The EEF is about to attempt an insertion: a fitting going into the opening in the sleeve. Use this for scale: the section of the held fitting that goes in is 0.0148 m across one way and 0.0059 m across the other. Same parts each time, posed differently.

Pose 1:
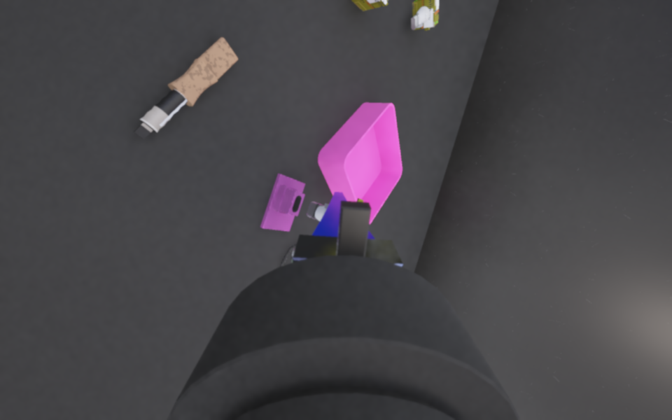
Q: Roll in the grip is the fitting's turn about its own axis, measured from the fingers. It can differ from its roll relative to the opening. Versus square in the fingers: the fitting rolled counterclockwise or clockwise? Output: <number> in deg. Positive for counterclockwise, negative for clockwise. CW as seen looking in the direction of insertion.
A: -24
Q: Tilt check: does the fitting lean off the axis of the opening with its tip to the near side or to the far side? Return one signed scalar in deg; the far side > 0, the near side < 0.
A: 0
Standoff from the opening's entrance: 17.9 mm

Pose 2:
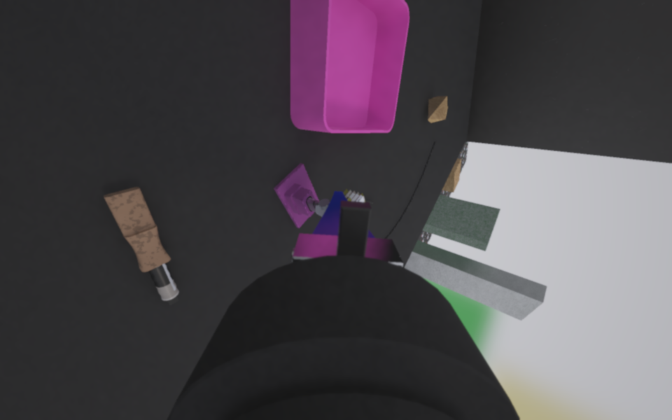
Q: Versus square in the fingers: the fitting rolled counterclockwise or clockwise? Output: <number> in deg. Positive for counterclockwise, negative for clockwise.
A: +31
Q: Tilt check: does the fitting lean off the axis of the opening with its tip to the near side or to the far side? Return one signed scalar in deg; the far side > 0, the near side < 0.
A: 0
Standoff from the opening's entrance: 0.4 mm

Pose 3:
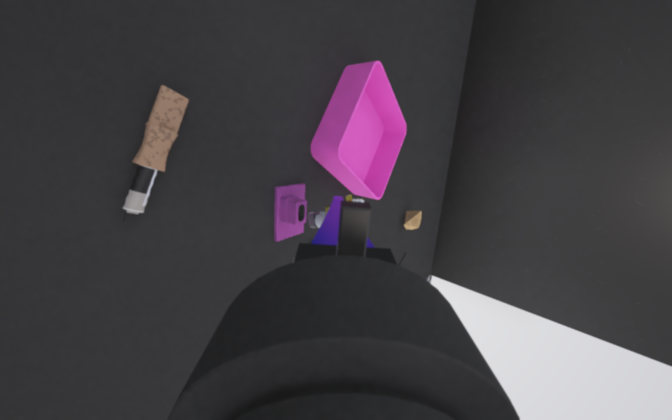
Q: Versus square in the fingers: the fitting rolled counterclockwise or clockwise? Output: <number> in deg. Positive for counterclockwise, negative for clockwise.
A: 0
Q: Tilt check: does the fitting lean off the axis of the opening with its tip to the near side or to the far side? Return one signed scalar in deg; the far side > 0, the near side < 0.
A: +6
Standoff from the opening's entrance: 12.2 mm

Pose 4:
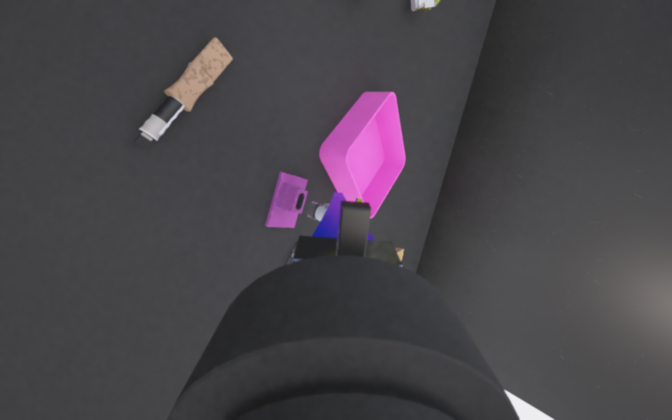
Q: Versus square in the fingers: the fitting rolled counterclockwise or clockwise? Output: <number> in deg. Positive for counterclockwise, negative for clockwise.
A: -20
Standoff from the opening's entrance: 16.5 mm

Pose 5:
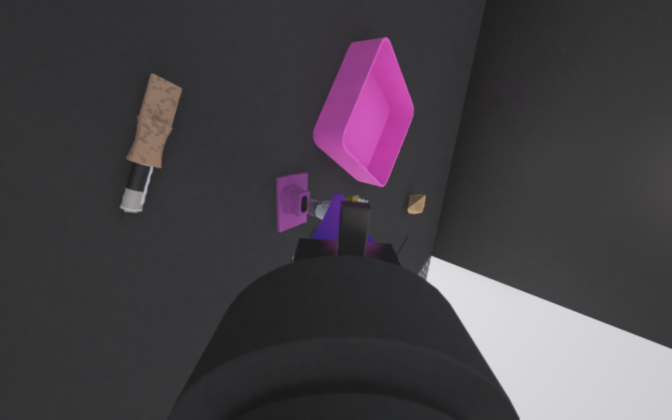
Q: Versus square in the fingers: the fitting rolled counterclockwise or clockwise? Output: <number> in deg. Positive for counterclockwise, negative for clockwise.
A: 0
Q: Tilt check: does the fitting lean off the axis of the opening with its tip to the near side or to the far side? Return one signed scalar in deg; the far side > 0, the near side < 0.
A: 0
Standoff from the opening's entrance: 7.8 mm

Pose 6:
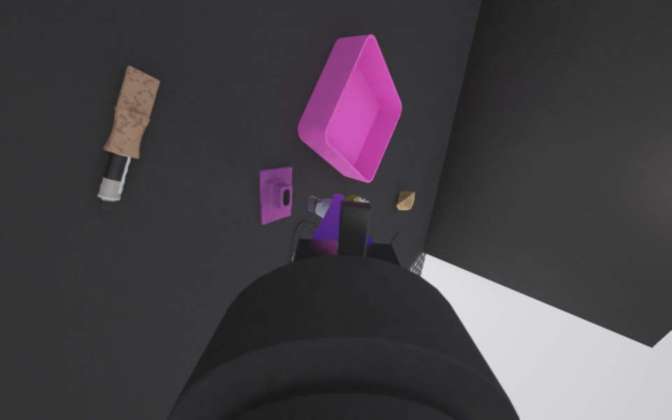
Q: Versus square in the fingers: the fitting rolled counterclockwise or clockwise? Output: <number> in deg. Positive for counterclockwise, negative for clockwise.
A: +4
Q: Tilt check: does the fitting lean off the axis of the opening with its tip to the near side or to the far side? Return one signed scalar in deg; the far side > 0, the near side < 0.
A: -1
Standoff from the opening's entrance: 26.2 mm

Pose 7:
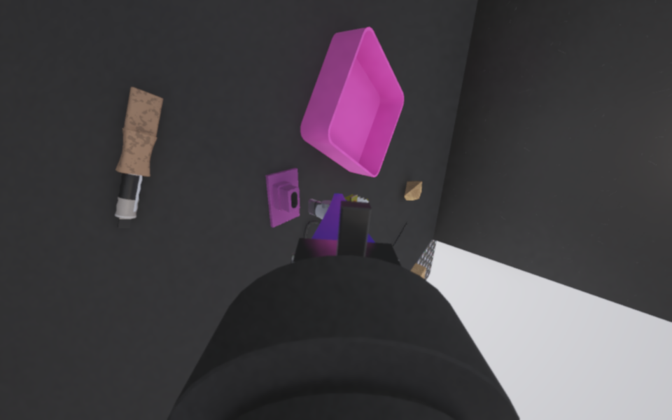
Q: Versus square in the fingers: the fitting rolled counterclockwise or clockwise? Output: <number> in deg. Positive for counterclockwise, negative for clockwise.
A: +4
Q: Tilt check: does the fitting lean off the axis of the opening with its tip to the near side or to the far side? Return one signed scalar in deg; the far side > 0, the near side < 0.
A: 0
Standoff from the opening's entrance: 21.6 mm

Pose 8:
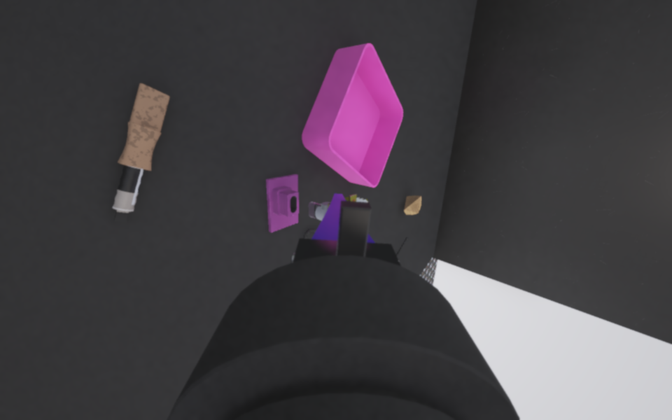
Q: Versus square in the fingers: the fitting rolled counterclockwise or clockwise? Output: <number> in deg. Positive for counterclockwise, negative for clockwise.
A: 0
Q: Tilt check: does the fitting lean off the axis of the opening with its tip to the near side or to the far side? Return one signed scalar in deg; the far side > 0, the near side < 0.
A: +2
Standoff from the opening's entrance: 21.0 mm
